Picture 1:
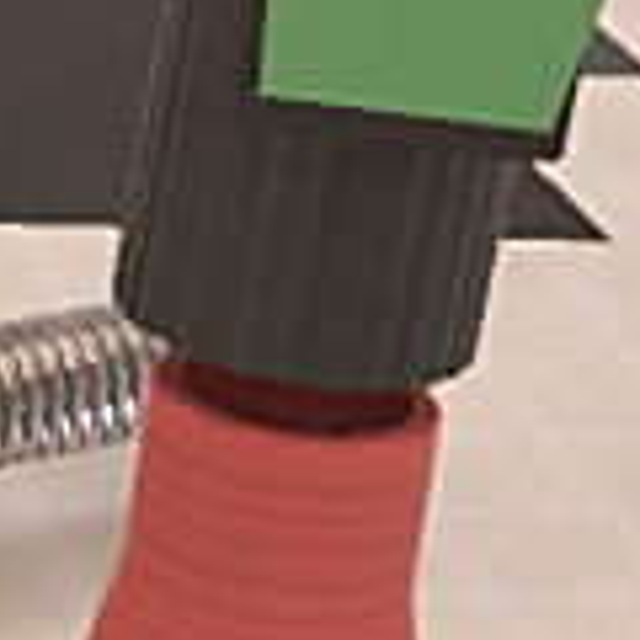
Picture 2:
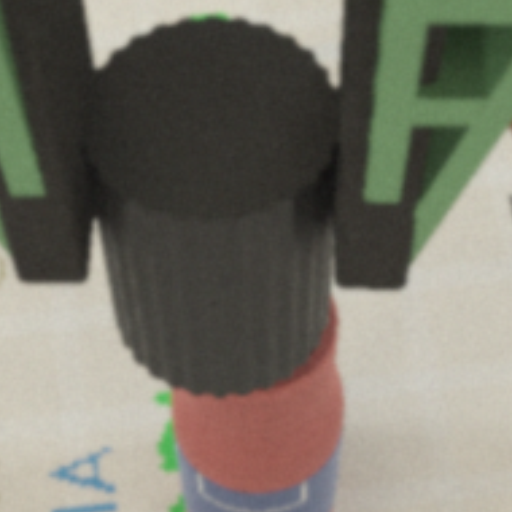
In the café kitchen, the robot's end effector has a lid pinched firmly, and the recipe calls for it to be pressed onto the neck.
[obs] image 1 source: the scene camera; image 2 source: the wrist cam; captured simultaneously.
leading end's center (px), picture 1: (293, 320)
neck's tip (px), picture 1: (296, 389)
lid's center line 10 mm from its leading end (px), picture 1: (323, 170)
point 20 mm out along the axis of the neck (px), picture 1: (344, 85)
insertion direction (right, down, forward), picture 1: [-0.16, 0.96, 0.23]
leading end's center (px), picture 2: (222, 304)
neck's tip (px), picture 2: (255, 319)
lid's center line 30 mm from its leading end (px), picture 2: (210, 115)
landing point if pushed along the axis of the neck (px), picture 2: (223, 319)
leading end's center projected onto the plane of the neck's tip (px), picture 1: (286, 367)
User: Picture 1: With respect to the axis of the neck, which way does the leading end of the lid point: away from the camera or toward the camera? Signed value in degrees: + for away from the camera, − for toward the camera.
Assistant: -1
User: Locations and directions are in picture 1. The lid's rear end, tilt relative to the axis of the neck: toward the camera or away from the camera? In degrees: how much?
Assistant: away, 1°
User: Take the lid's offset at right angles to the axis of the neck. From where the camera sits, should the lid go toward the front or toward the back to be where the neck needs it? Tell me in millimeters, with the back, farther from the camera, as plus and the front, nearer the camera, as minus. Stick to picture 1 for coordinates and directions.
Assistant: -3.5 mm
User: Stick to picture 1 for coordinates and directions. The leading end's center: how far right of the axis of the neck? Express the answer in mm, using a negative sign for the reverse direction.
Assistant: -0.9
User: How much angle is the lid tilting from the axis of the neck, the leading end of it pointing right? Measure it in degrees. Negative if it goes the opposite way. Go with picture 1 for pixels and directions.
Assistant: -2
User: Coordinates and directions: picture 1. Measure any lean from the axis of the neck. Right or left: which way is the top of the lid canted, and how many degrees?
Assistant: Right, 2 degrees
